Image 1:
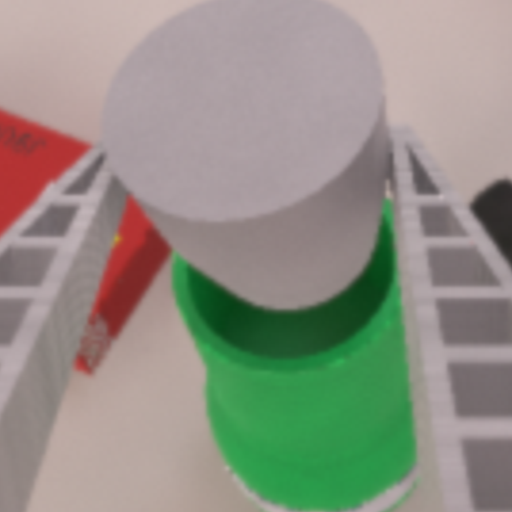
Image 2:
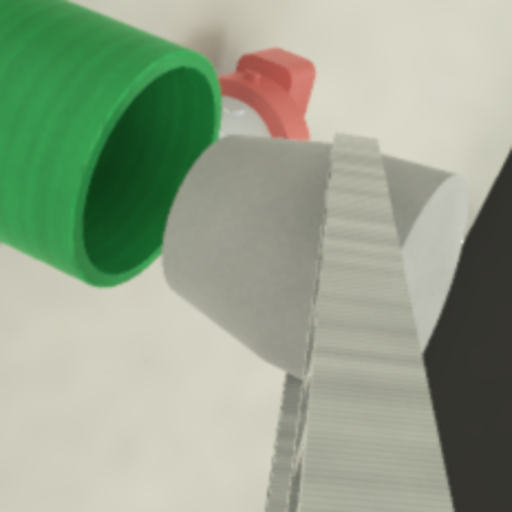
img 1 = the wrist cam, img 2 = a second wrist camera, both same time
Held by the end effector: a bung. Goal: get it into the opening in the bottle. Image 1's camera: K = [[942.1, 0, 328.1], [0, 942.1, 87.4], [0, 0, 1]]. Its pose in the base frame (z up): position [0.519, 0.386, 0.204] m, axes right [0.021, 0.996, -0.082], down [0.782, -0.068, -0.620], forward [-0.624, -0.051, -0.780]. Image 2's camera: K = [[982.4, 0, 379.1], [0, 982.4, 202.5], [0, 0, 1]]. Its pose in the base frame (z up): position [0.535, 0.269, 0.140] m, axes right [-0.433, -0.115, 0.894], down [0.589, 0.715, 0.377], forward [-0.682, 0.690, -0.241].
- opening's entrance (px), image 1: [290, 257]
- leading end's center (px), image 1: [293, 230]
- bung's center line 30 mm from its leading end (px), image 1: [246, 110]
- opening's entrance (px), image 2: [154, 172]
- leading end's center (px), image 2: [212, 215]
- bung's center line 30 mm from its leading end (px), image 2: [398, 286]
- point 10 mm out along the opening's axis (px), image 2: [211, 197]
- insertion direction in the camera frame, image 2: [-0.89, -0.38, 0.24]
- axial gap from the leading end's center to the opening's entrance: 11 mm
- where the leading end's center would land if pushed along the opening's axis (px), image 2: [148, 186]
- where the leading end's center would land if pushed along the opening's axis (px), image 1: [301, 266]
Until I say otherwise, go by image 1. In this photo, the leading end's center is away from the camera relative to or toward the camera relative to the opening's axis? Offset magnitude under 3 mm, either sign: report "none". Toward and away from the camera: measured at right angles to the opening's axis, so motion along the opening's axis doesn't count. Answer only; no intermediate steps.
none
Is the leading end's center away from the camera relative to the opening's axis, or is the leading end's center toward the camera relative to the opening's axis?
toward
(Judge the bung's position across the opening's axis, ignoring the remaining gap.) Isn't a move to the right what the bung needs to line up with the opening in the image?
No
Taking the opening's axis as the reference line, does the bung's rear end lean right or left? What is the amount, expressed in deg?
left, 5 degrees
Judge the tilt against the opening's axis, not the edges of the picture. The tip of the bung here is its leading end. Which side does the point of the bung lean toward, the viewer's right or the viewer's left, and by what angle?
The viewer's right, 5°
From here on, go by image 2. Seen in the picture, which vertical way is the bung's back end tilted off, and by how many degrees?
Up, 3°
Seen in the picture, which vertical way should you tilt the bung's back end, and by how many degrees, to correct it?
Down, 3°
